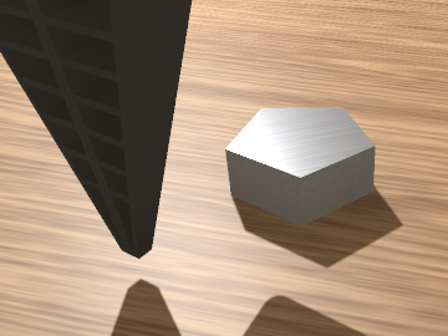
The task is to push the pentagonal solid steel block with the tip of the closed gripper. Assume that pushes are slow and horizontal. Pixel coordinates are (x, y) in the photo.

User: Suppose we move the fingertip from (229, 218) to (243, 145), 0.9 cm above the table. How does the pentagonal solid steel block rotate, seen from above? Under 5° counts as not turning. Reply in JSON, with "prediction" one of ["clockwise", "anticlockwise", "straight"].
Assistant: {"prediction": "clockwise"}

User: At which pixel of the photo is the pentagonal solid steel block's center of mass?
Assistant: (302, 158)
